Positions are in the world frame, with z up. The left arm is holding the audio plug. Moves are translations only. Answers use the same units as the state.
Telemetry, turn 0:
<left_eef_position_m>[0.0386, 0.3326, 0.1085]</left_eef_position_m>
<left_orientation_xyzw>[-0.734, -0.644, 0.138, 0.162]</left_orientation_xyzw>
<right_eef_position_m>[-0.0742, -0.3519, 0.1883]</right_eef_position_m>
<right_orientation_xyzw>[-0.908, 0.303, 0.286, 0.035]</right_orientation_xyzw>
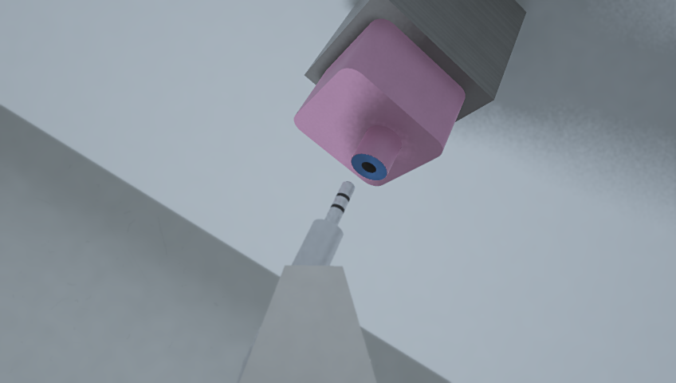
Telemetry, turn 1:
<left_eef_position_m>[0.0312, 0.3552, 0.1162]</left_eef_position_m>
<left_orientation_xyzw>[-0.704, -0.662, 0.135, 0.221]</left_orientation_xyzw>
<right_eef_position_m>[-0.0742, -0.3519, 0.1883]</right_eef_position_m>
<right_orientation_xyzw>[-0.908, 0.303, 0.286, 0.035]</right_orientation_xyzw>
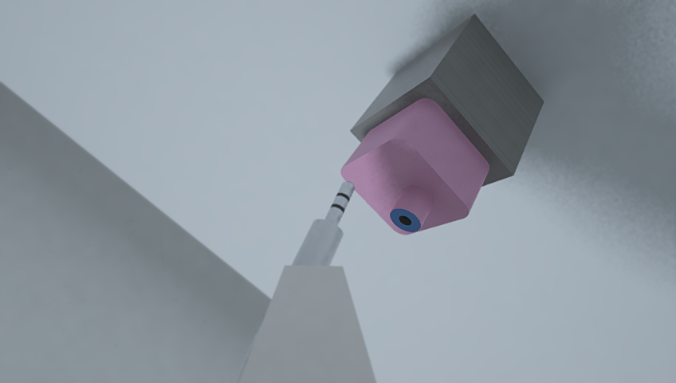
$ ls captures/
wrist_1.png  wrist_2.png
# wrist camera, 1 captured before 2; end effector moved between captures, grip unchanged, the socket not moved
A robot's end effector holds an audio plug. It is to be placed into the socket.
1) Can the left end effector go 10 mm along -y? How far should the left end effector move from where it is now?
[0.0000, -0.0100, 0.0000]
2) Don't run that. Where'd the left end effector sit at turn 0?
[0.0386, 0.3326, 0.1085]
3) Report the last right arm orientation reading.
[-0.908, 0.303, 0.286, 0.035]
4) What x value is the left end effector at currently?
0.0312
